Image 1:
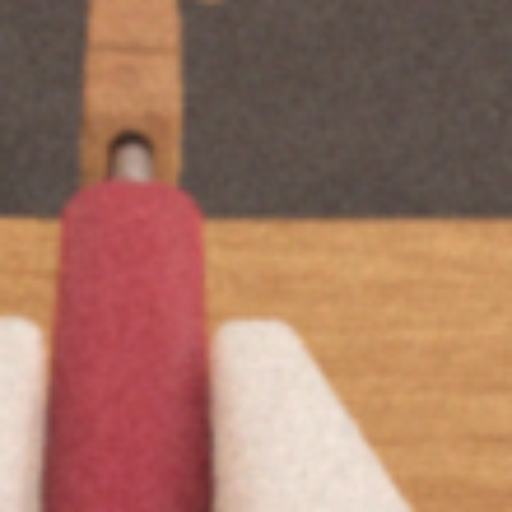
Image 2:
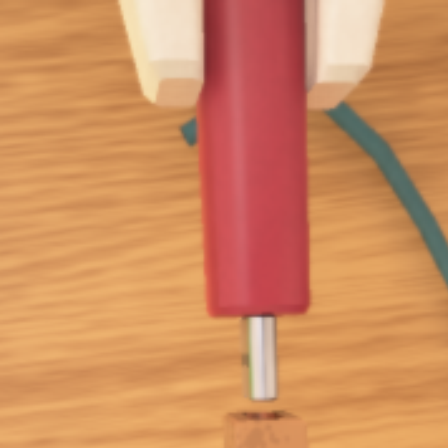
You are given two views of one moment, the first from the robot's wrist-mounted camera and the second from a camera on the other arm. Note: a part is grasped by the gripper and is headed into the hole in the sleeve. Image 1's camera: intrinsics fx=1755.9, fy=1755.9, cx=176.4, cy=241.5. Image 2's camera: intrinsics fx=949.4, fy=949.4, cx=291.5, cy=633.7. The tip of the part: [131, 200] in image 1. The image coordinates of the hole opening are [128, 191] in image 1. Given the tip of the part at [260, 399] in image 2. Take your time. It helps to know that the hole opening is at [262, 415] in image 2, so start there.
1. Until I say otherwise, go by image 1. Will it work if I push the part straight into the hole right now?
Yes. It's lined up and straight, so push it straight in.

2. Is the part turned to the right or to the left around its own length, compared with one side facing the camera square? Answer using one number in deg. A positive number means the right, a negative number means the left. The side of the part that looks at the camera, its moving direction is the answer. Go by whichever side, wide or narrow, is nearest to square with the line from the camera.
1.6

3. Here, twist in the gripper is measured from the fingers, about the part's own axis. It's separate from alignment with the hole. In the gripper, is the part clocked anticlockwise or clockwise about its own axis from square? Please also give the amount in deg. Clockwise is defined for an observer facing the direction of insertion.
clockwise, 2.1°

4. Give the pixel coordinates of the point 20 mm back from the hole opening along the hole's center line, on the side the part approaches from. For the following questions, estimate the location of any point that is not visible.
[125, 372]

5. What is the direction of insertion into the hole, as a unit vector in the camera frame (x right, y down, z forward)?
[-0.01, -0.52, 0.85]

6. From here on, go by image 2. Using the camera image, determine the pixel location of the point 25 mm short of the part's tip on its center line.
[249, 80]

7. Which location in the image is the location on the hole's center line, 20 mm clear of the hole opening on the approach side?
[254, 168]

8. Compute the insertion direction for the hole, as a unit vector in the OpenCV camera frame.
[0.03, 0.96, 0.29]

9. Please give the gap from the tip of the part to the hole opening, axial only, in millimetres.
1 mm

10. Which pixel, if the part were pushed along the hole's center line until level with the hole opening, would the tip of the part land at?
[260, 415]

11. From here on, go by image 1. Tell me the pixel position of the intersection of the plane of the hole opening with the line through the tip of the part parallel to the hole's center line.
[131, 189]
